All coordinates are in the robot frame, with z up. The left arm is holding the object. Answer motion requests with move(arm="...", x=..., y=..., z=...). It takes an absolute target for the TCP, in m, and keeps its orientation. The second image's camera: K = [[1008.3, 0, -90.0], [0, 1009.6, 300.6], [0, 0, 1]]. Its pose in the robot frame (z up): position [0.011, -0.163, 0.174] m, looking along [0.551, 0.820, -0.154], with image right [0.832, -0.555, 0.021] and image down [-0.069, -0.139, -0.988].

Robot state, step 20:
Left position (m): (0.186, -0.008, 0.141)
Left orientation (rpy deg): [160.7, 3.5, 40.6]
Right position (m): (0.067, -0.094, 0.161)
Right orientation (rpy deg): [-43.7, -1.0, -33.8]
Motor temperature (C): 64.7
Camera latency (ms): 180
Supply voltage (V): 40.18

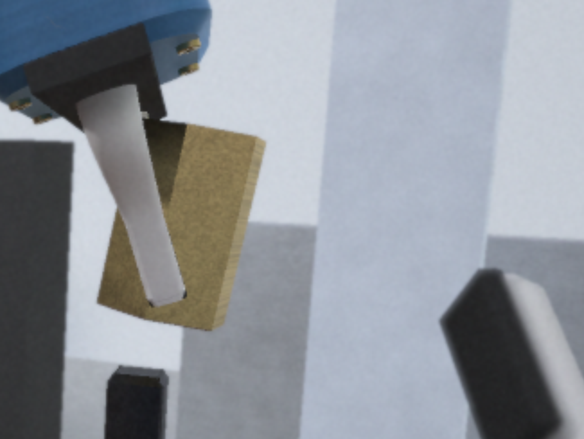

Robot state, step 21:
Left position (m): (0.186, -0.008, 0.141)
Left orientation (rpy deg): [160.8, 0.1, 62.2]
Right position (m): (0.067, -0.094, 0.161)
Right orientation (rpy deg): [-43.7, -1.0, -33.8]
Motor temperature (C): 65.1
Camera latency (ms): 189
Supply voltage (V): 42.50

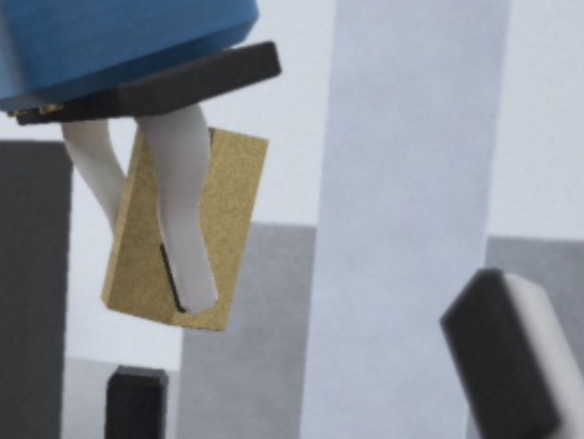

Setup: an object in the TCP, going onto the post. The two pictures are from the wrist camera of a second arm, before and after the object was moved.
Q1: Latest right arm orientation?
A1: [-43.7, -1.0, -33.8]
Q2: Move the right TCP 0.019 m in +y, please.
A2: move(arm="right", x=0.067, y=-0.075, z=0.161)
